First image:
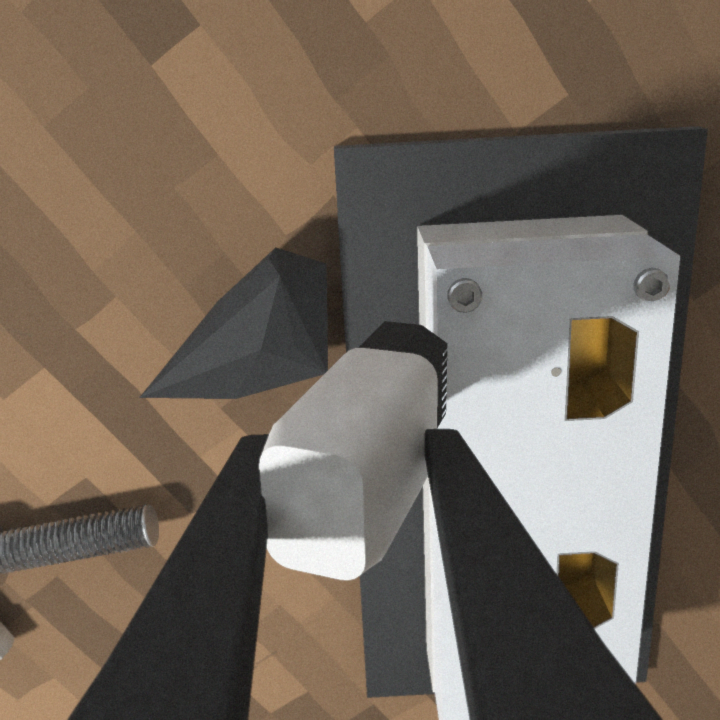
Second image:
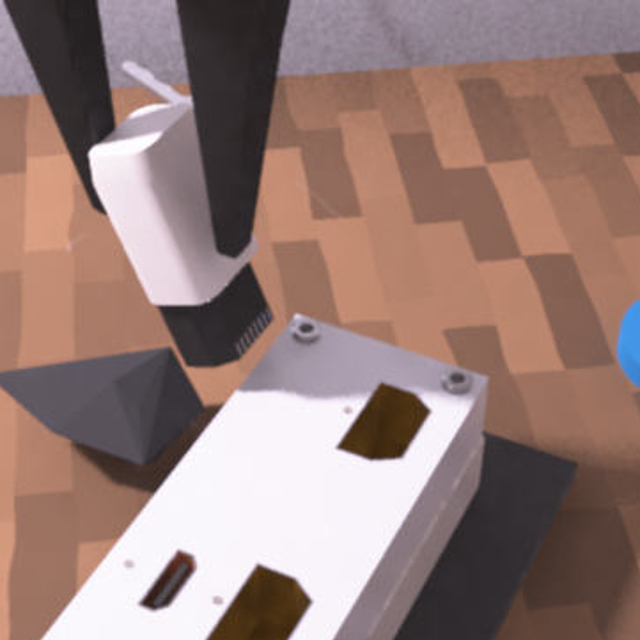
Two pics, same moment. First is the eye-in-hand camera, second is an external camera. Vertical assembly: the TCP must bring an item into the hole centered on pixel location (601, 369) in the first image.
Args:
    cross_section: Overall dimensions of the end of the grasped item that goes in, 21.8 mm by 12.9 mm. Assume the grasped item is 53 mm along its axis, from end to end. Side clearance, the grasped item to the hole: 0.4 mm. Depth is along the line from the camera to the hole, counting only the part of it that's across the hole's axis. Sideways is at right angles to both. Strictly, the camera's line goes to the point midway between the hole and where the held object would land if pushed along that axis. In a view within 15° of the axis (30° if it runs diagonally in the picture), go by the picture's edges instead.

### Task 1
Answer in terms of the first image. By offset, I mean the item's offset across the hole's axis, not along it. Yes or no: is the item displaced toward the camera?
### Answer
Yes
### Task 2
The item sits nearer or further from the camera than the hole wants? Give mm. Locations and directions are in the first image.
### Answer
Nearer, 20.3 mm.
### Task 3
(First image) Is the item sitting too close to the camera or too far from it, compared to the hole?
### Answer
Too close
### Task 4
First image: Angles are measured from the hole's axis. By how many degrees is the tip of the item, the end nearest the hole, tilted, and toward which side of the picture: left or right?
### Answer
19.2° to the right
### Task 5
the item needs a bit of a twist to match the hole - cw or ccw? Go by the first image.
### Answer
ccw
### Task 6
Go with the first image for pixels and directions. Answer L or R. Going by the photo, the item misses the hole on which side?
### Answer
L
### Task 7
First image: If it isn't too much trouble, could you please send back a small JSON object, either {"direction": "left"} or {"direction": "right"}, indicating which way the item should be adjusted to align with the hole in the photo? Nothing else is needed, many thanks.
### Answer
{"direction": "right"}
